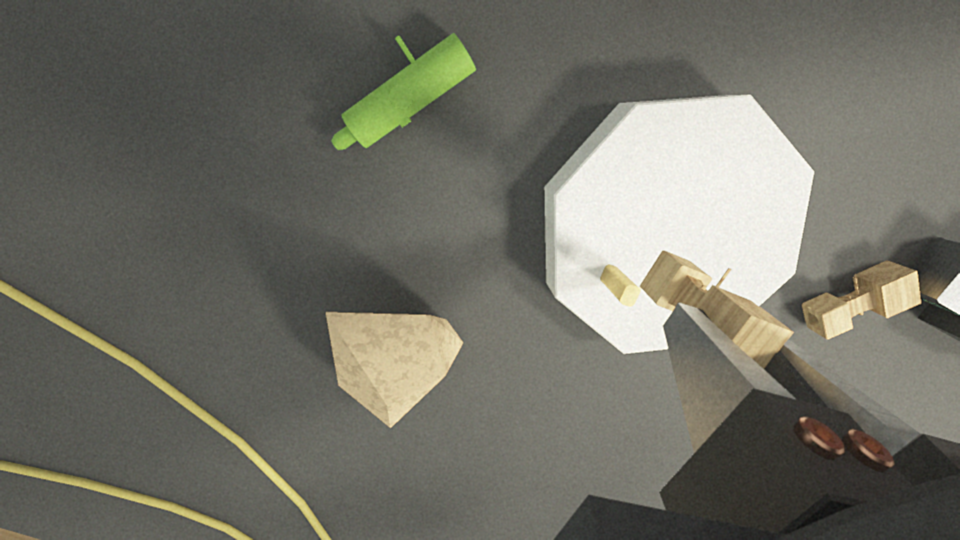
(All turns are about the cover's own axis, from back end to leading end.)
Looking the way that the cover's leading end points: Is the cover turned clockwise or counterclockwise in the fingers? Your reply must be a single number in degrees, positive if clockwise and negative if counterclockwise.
+5
